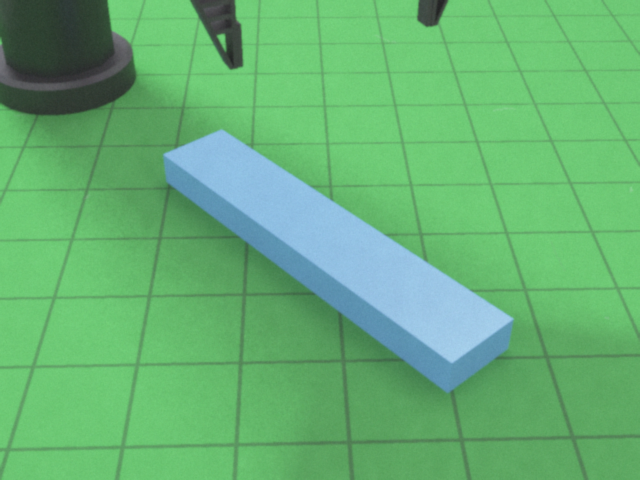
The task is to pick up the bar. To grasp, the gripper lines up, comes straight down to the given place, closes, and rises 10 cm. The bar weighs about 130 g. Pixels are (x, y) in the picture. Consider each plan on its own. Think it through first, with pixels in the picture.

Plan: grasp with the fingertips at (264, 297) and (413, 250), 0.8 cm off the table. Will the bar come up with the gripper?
Way in: clear.
The fingers overlap it by 1.0 cm from their tips.
Width at the pads: 4.1 cm
Once gripped, the pads press on it about 15° from head-on.
Weight: about 130 g
Center of mass: (317, 241), 2.6 cm horizontally from the middle of where it's gripped
The pads can hold that.
Answer: Yes

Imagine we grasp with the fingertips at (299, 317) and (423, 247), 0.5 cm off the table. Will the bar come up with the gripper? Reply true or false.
Way in: clear.
The fingers overlap it by 1.3 cm from their tips.
Width at the pads: 3.8 cm
Once gripped, the pads press on it head-on.
Weight: about 130 g
Center of mass: (317, 241), 3.2 cm horizontally from the middle of where it's gripped
The pads can hold that.
Answer: true

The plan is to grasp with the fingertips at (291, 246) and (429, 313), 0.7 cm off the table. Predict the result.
Way in: a finger hits the bar at (286, 233).
Answer: A finger hits the bar on the way in.
